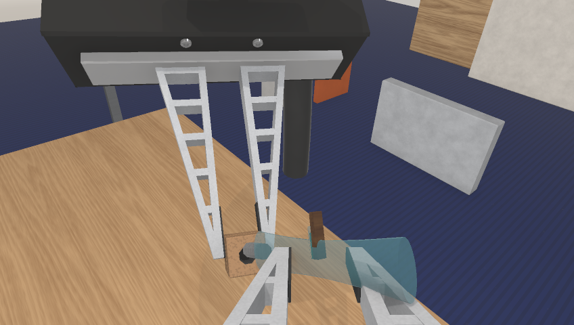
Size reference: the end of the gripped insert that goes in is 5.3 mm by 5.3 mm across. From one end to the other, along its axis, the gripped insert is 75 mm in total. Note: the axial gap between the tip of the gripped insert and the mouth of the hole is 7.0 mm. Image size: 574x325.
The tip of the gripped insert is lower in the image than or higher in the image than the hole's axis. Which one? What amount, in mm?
Higher, 3.0 mm
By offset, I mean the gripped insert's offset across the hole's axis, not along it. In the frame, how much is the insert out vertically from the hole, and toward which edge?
3.0 mm, toward the top edge
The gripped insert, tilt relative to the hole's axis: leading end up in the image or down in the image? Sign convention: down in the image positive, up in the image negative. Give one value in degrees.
1
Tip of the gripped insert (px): (248,249)
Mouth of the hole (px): (247,255)
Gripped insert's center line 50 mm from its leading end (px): (333,260)
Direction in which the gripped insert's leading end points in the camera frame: [-0.56, 0.13, 0.82]
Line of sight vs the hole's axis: 10°
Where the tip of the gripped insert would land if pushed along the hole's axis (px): (246,247)
